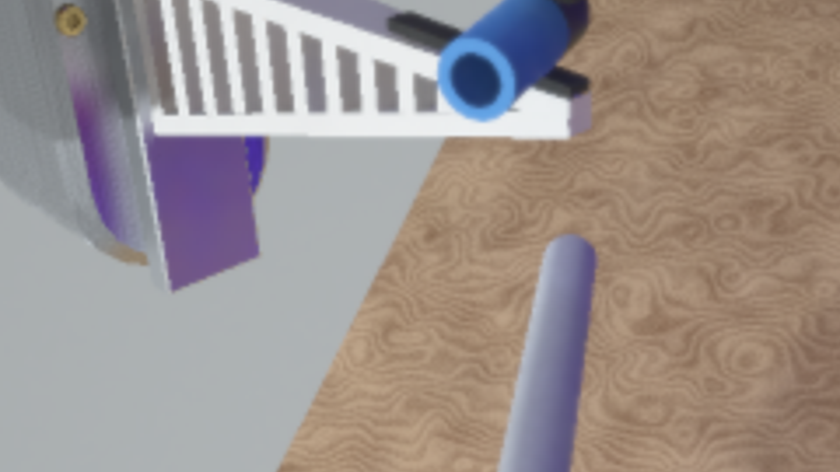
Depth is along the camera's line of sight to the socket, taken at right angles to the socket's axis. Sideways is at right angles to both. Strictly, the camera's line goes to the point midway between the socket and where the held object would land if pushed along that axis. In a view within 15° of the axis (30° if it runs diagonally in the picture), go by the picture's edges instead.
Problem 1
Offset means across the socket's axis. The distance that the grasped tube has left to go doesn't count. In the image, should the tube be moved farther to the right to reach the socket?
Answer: No
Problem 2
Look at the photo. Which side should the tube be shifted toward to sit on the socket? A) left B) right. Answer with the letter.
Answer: A
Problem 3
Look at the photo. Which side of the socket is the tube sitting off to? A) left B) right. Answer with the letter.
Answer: B
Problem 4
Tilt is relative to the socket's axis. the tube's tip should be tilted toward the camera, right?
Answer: yes
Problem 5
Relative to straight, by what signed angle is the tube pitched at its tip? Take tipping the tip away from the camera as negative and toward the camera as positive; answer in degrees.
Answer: -18°
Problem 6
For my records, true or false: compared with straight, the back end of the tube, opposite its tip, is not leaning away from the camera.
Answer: True
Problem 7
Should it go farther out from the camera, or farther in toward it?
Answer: Farther in toward the camera, 6 mm.
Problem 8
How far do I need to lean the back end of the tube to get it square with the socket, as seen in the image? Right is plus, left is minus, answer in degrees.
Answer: -8°
